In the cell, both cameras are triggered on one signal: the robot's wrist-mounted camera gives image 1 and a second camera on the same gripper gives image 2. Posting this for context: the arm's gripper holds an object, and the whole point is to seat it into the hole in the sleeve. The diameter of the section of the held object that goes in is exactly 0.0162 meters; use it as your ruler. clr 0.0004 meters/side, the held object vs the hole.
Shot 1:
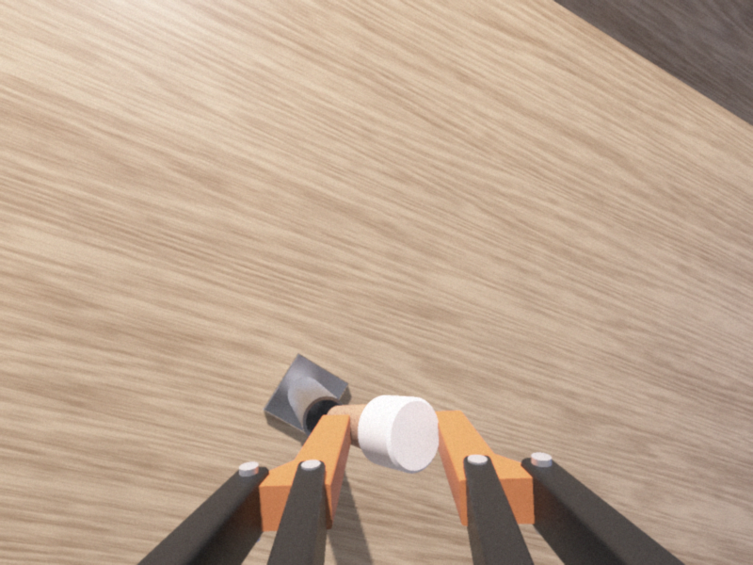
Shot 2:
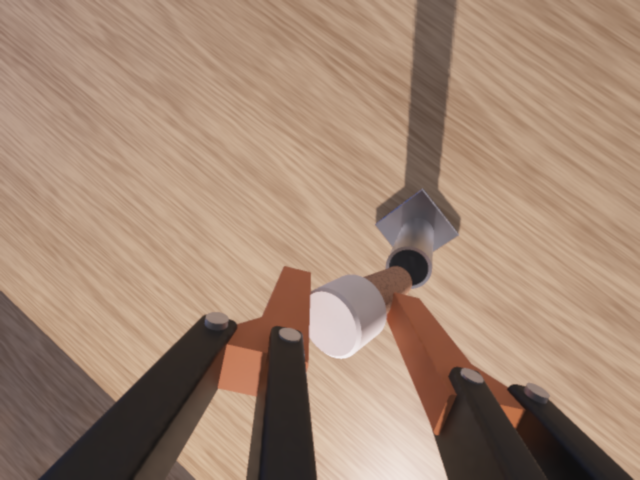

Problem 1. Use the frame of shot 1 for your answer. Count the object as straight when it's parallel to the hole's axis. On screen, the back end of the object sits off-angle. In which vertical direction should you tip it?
Down
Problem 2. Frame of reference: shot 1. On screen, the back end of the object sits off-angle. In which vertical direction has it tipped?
Up
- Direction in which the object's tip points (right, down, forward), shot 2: [0.64, -0.20, 0.74]
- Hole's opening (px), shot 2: (408, 268)
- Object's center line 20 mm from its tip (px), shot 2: (372, 296)
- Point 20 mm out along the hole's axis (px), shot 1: (334, 431)
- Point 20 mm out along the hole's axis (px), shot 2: (404, 284)
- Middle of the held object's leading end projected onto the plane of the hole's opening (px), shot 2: (400, 269)
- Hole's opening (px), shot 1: (325, 419)
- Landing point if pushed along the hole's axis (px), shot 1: (331, 414)
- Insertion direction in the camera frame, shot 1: [-0.30, 0.10, 0.95]
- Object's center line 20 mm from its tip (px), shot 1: (367, 426)
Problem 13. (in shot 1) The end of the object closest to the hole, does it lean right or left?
It leans left.
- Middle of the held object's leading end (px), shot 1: (338, 421)
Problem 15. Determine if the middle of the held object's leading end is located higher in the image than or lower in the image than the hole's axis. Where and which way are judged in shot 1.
Higher
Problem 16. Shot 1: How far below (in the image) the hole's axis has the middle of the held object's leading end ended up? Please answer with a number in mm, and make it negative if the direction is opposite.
-2.1
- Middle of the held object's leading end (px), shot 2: (397, 281)
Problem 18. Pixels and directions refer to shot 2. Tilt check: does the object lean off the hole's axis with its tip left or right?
Right
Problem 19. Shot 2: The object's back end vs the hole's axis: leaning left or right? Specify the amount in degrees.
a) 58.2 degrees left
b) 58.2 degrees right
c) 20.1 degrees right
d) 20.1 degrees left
d
